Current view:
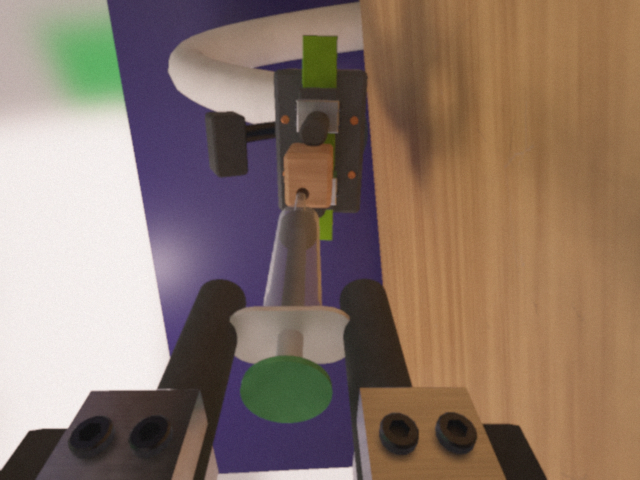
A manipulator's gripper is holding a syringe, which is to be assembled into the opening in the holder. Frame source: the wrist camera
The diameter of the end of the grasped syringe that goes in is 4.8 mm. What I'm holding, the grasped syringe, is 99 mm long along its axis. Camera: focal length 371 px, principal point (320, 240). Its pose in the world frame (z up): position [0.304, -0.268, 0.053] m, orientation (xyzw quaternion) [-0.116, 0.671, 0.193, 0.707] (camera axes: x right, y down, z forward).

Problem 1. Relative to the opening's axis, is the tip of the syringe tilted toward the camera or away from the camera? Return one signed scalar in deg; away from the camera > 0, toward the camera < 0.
-3

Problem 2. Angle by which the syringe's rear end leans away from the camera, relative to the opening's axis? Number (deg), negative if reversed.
3

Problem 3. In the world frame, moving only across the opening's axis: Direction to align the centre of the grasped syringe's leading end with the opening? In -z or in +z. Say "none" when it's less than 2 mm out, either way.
none

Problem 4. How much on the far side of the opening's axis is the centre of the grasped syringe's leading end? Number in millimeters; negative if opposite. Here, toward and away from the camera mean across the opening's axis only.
-2.7

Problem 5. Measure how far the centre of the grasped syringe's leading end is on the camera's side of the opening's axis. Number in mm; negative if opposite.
2.7

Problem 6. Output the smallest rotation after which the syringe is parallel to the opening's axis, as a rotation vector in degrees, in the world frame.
[0, 3, 4]

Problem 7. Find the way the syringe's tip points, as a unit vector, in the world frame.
[1.00, -0.08, 0.03]

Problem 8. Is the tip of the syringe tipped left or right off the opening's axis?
left

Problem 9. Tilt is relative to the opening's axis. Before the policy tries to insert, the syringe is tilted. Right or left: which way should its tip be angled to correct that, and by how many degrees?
Right, 5 degrees

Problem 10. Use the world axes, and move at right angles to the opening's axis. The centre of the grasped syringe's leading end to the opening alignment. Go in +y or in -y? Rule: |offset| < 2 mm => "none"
+y
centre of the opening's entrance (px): (302, 194)
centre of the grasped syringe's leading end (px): (300, 196)
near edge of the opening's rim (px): (304, 187)
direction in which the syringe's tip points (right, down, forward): [-0.02, -0.49, 0.87]
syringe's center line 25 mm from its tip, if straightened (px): (294, 218)
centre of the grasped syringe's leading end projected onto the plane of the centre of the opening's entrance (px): (303, 188)
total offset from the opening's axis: 2.8 mm
